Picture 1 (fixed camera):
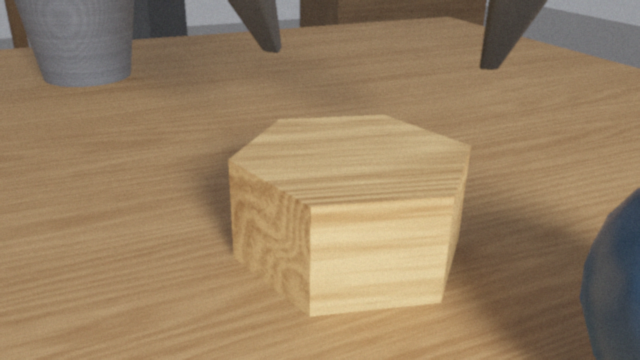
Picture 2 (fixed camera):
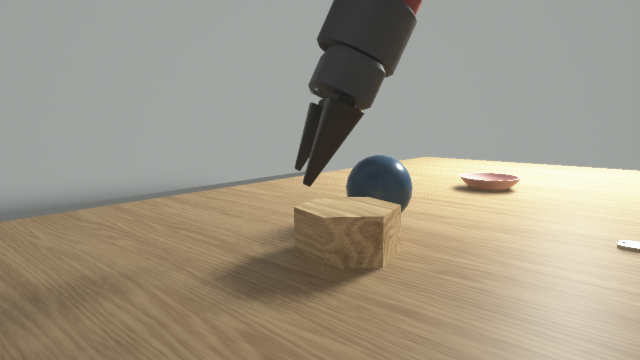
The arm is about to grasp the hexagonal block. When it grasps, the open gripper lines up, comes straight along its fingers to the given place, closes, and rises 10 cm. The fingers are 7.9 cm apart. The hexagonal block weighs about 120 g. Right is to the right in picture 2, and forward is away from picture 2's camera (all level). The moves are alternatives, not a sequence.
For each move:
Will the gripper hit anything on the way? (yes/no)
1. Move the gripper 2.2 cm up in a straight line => no
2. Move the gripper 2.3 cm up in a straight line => no
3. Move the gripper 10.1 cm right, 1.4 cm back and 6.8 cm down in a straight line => yes
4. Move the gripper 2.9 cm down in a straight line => no
